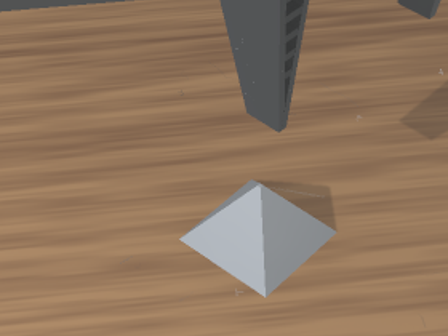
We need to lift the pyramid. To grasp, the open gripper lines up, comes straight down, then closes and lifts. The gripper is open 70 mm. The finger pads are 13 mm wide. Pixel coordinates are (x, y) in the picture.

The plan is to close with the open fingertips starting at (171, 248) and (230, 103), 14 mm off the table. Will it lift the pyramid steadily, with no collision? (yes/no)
no
